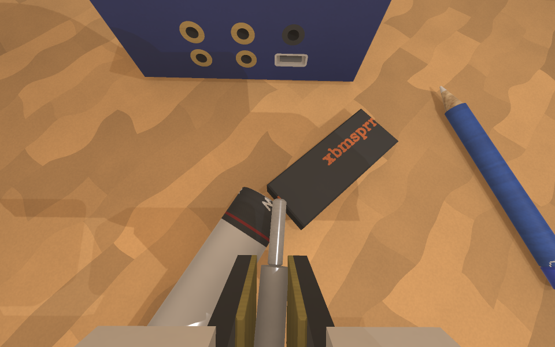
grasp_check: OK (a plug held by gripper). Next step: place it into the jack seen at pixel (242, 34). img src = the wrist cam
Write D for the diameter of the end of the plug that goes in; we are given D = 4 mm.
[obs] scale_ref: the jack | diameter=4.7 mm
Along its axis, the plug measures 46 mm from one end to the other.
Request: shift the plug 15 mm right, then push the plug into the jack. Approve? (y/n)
No. That move goes the wrong way. Tilt the plug's back end 4° right, pivoting on its leading end. Move the plug 15 mm left. Then push it straight in.

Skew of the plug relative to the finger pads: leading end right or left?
right
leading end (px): (279,199)
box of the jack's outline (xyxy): [236, 28, 249, 39]
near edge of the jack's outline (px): (242,28)
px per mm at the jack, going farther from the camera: 2.4
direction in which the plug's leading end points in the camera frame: [0.07, -0.94, 0.32]
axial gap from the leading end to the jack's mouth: 64 mm
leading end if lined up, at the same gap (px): (229,197)
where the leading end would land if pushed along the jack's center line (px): (280,38)
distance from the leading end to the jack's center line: 15 mm
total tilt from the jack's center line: 4°
